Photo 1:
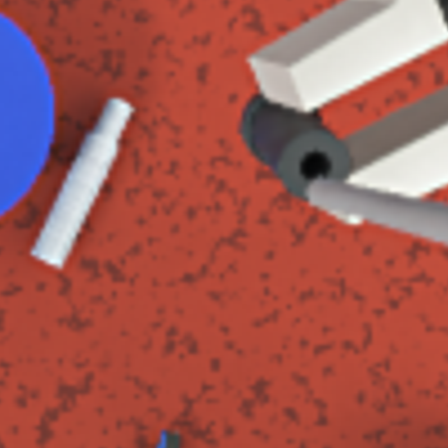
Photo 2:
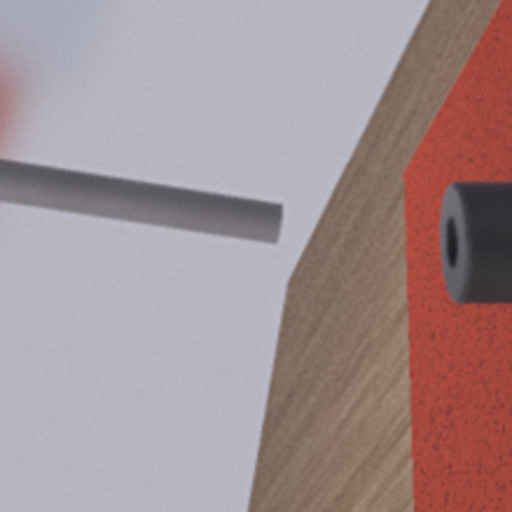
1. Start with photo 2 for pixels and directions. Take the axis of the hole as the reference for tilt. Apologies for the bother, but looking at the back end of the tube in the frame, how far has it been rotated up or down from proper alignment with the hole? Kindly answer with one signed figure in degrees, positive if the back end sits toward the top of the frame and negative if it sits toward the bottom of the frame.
+9°
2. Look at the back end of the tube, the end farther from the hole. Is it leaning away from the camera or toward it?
Toward it
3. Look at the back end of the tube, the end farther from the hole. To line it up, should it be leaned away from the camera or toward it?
Away
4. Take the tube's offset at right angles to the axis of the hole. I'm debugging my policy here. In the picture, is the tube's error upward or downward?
Upward
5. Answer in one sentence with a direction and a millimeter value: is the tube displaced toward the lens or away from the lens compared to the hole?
It is displaced 2.3 mm away from the lens.
